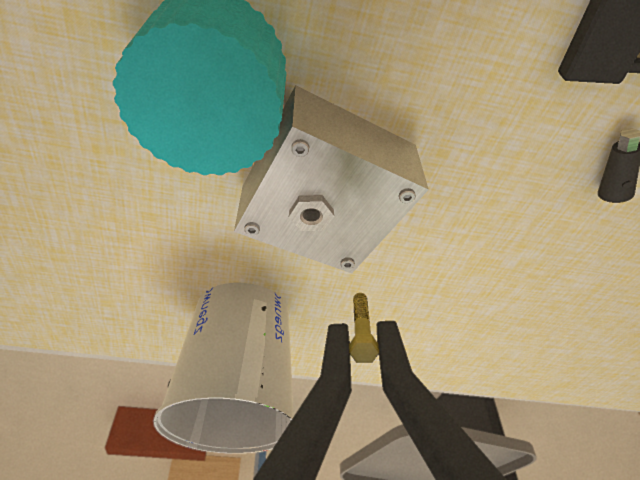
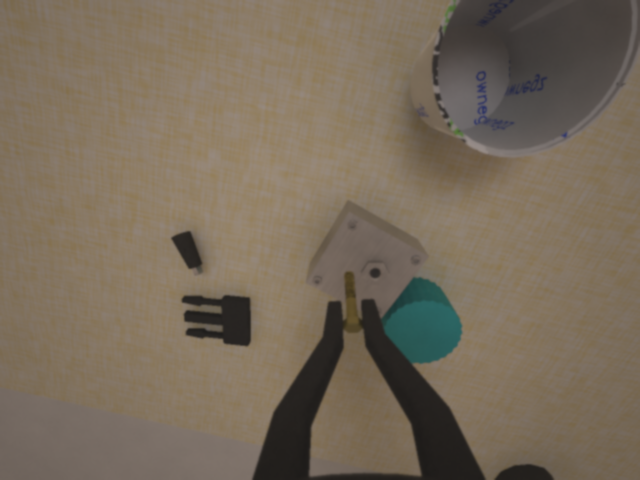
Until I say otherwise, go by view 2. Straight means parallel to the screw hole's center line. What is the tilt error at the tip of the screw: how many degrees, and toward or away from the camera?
23° toward the camera
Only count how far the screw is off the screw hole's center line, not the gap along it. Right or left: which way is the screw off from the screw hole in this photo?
It's off to the left.
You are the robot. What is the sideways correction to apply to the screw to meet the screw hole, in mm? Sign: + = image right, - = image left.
+13.8 mm
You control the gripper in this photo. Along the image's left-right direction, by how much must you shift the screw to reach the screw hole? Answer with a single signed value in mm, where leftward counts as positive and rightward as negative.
-13.8 mm
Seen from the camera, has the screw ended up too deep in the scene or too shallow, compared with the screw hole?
Too shallow
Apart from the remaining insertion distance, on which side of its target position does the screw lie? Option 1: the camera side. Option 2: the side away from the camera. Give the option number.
1
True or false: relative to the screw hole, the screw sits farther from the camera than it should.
False
